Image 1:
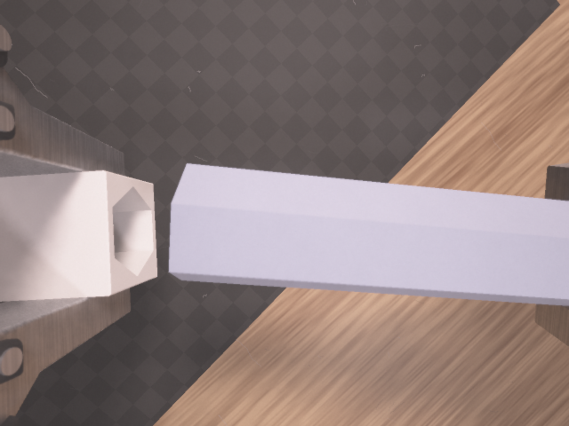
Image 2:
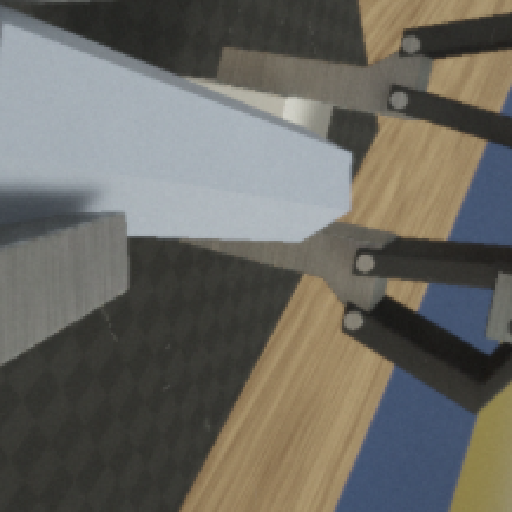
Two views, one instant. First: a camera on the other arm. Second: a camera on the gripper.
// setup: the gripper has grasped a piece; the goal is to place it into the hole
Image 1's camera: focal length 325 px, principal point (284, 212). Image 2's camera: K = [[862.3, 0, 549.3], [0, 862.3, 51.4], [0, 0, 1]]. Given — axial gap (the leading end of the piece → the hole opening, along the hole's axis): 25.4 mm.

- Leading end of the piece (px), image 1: (184, 224)
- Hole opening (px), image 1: (135, 231)
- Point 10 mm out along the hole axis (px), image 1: (167, 229)
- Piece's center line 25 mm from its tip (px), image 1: (297, 233)
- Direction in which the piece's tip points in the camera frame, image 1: [-0.99, -0.09, -0.09]
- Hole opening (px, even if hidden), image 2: (218, 149)
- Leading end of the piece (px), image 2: (302, 183)
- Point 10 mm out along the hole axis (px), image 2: (204, 151)
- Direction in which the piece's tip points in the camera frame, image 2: [0.08, 0.23, 0.97]
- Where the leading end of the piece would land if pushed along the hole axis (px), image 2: (328, 174)
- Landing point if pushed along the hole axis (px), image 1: (70, 230)
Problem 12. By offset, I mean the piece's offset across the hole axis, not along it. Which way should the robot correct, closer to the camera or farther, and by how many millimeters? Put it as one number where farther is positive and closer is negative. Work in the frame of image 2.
+26.4 mm
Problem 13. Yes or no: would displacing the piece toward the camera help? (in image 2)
No
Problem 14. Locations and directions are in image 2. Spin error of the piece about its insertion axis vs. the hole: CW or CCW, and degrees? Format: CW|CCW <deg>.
CCW 13
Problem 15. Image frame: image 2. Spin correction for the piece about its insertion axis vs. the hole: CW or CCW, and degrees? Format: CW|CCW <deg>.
CW 13
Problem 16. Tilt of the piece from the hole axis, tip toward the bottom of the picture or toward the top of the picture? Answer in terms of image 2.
Down
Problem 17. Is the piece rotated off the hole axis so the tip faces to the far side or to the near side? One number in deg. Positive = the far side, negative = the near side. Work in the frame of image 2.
-4
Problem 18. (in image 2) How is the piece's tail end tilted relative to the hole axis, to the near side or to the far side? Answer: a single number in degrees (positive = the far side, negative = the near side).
4
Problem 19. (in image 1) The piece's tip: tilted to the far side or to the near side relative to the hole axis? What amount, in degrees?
7 degrees to the near side
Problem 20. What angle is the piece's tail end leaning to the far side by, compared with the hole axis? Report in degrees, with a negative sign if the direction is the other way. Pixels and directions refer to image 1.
7
